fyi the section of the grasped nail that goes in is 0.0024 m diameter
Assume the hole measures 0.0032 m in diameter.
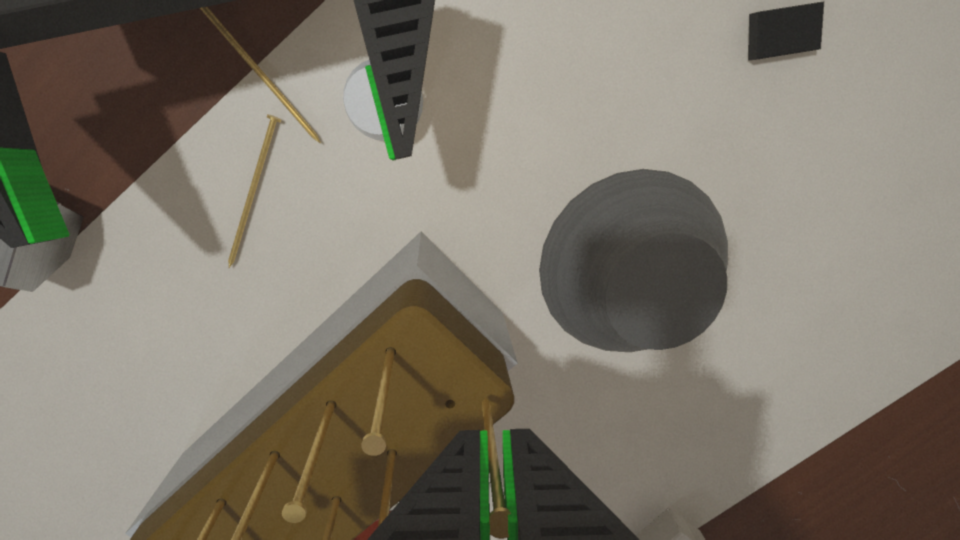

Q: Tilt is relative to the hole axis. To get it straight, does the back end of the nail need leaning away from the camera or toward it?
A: Away from the camera

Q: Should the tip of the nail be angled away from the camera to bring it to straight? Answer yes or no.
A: no

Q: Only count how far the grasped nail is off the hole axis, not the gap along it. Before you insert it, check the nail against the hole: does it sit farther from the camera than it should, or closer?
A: Closer

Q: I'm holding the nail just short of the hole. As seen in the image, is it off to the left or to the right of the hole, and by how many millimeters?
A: To the right, 10.8 mm

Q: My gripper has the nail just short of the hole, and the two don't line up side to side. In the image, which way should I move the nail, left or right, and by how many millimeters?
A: Left, 10.8 mm
